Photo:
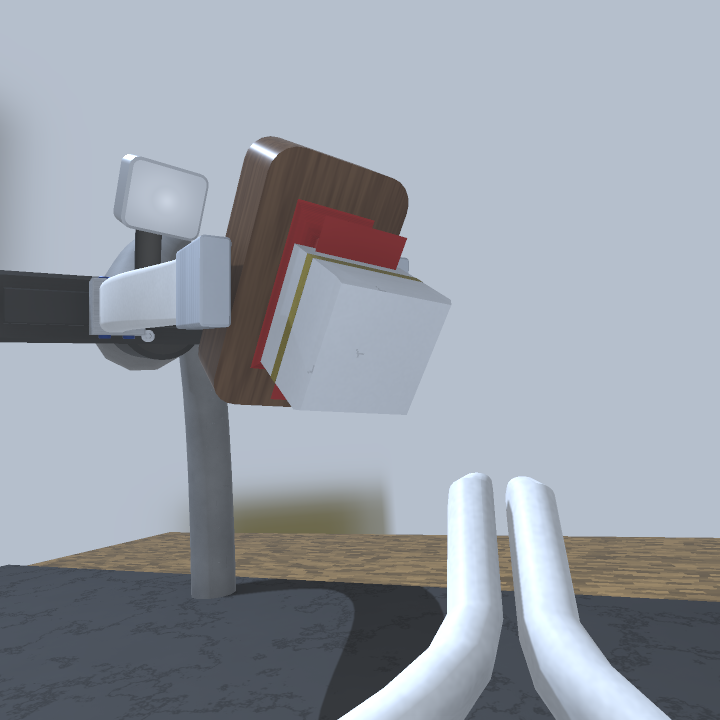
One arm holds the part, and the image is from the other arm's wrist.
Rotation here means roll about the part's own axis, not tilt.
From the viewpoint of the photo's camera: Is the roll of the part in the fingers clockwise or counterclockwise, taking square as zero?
Clockwise
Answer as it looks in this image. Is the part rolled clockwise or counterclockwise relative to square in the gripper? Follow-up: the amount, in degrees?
Clockwise, 6°
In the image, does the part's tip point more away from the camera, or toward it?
Toward
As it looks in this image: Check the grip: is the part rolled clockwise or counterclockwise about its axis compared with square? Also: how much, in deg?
Clockwise, 6°
